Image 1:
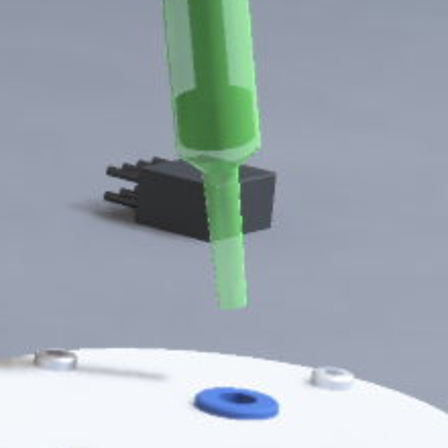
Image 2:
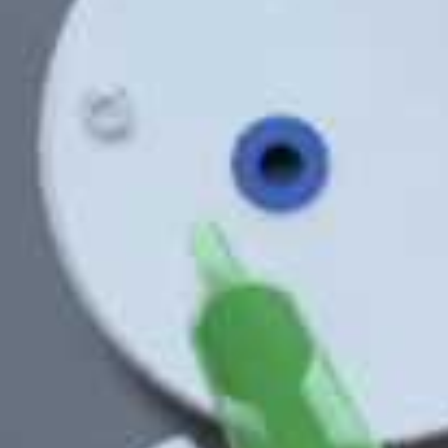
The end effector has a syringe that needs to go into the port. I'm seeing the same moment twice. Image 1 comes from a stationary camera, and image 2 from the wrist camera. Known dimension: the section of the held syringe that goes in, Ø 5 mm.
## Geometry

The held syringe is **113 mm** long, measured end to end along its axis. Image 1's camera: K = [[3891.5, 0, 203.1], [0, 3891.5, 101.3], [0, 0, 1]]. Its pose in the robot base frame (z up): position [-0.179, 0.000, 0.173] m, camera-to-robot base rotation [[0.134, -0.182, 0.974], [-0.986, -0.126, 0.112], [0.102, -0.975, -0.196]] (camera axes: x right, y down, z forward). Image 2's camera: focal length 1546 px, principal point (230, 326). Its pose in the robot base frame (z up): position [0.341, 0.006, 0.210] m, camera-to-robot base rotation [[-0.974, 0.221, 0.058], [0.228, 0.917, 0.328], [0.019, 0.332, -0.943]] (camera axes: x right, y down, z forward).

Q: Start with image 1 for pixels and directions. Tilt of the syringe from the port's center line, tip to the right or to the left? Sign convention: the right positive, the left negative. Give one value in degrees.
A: 11

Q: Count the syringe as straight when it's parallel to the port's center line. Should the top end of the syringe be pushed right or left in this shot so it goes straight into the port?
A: Right.
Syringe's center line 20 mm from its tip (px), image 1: (220, 171)
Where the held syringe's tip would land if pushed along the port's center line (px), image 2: (202, 210)
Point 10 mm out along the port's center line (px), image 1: (244, 329)

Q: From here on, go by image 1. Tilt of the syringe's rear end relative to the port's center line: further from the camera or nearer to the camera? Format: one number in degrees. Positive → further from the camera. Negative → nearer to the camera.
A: -8

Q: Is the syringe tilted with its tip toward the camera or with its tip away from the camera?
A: It's tilted 8° with its tip away from the camera.
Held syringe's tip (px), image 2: (202, 234)
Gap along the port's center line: 10.6 mm

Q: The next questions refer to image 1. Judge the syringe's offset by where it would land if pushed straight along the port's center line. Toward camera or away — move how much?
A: 10.8 mm toward the camera.

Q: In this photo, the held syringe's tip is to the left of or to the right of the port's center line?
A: Left
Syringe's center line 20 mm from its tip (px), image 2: (237, 309)
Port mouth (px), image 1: (237, 398)
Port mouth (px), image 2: (280, 165)
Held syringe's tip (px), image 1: (232, 304)
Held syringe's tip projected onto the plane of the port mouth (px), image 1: (224, 376)
